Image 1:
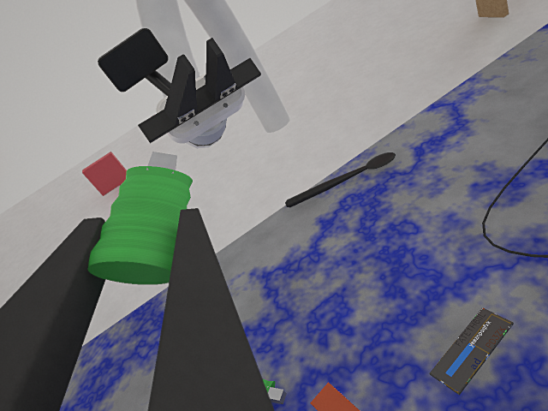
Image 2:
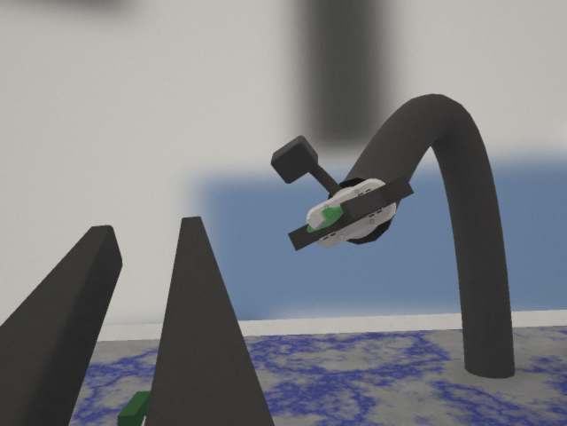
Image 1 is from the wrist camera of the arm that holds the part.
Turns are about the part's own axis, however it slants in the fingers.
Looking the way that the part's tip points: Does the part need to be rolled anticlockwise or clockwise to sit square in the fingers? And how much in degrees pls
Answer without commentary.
15° anticlockwise

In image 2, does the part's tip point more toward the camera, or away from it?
toward

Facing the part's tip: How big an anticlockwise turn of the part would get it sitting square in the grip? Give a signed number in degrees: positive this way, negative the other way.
-15

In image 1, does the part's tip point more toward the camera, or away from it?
away
